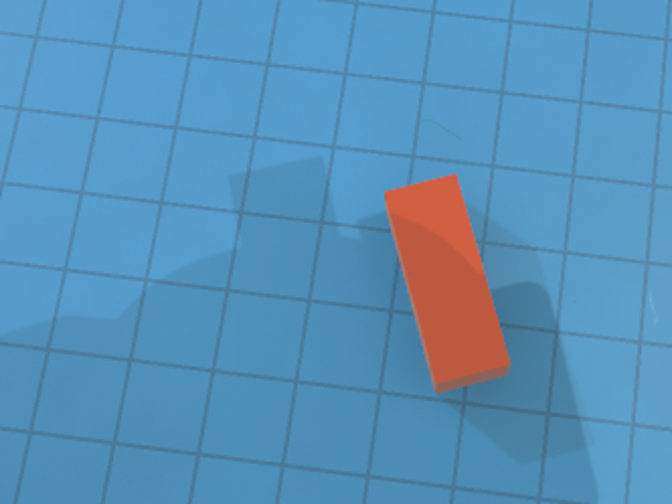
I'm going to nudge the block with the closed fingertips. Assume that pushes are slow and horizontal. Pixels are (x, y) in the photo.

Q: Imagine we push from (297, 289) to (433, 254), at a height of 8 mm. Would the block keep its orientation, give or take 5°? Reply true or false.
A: false
